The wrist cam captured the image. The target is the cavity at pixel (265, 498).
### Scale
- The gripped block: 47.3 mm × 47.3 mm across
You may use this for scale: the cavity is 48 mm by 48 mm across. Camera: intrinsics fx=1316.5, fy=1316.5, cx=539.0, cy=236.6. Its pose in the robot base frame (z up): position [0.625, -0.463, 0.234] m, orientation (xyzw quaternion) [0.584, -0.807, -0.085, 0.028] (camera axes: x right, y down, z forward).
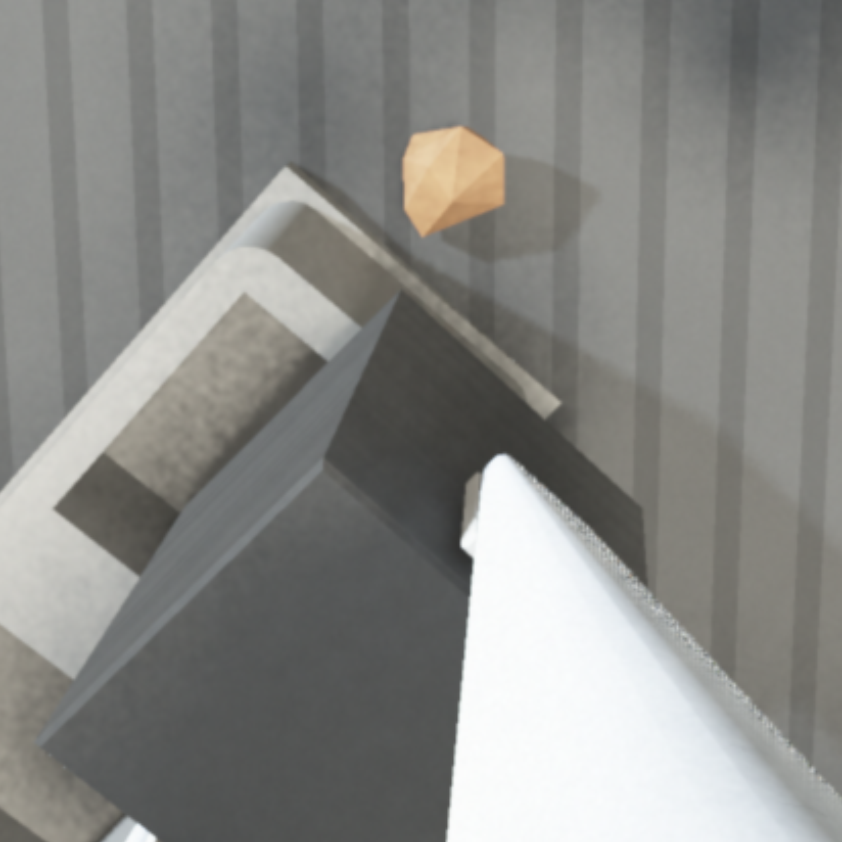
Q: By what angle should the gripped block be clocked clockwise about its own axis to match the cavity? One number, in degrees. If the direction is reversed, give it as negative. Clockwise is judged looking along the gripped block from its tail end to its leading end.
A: -2
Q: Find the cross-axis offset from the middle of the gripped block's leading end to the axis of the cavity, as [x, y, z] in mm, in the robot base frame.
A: [2.3, 25.3, 1.2]
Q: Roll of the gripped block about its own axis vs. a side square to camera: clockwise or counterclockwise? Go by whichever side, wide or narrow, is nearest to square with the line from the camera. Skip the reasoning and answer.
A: Clockwise
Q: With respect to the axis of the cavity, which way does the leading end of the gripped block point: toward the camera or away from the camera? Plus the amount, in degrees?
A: 4 deg toward
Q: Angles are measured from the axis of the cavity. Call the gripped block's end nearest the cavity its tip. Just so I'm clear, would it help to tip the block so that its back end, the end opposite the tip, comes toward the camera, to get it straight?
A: Yes
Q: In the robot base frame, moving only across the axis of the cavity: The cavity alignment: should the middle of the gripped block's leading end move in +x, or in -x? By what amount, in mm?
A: 2.3 mm +x
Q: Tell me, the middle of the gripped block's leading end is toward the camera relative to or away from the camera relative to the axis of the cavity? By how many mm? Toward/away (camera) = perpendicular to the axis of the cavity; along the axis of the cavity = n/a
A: 13.8 mm toward
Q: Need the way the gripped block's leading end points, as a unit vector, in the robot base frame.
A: [0.10, -0.02, -0.99]
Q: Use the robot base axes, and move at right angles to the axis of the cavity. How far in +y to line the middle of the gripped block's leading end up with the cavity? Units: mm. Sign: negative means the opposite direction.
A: 25.3
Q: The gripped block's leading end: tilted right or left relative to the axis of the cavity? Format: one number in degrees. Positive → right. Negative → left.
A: 2
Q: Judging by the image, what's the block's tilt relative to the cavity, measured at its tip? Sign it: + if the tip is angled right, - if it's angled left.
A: 2°
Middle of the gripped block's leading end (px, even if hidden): [412, 504]
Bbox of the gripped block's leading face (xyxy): [193, 293, 635, 697]
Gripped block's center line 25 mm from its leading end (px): [386, 596]
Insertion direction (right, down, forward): [0.00, -0.22, 0.97]
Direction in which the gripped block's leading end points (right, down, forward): [0.04, -0.27, 0.96]
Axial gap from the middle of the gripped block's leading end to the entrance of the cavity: 15.3 mm
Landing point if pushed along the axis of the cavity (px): [421, 463]
